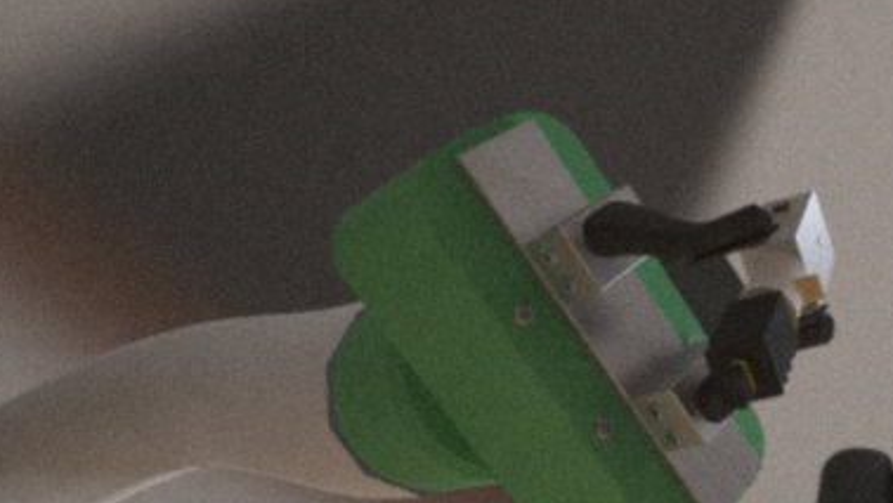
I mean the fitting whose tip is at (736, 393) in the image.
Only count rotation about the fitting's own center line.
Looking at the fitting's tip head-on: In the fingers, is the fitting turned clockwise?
yes
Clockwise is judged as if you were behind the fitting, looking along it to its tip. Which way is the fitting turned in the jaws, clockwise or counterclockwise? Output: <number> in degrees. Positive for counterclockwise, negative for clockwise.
+13
